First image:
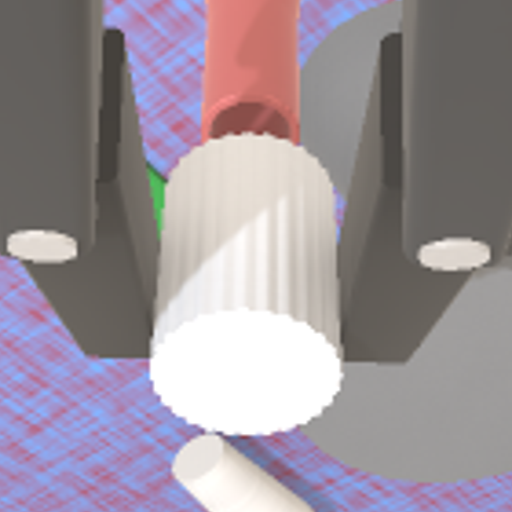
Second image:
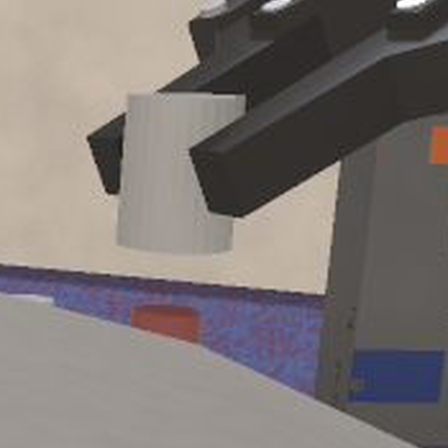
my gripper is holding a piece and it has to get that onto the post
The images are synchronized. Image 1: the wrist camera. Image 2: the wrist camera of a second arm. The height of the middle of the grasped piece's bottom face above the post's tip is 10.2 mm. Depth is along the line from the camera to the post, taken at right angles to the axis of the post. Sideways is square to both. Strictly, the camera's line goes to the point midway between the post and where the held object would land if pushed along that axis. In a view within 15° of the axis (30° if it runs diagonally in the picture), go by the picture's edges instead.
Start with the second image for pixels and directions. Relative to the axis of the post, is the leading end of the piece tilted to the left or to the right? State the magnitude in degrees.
0 degrees
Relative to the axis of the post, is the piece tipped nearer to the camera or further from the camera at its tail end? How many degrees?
0 degrees
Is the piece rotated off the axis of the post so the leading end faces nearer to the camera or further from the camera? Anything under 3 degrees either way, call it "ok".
ok
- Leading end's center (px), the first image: (249, 199)
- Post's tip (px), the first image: (250, 135)
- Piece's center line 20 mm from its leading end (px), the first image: (246, 349)
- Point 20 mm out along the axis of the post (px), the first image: (247, 269)
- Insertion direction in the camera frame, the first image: [0.01, -0.75, 0.66]
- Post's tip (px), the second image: (166, 309)
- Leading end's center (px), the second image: (172, 245)
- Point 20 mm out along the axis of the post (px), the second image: (177, 182)
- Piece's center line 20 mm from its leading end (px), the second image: (183, 116)
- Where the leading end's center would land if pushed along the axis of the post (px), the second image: (166, 309)
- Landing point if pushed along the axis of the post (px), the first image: (250, 135)
